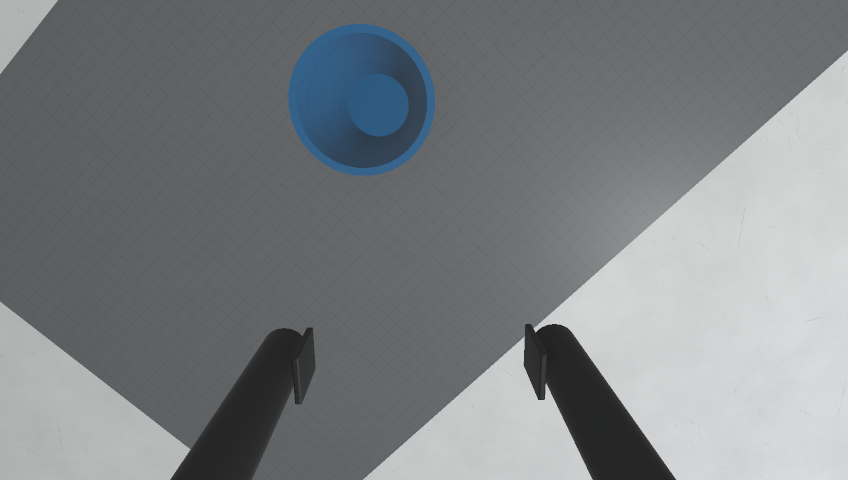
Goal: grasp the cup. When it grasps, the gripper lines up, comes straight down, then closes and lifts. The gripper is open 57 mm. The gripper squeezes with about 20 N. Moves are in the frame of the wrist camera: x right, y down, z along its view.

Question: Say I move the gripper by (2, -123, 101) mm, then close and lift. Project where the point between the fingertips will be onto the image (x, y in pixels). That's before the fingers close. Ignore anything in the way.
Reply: (425, 40)

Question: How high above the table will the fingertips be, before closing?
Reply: 78 mm

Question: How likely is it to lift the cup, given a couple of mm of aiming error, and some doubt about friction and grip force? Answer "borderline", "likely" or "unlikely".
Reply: unlikely
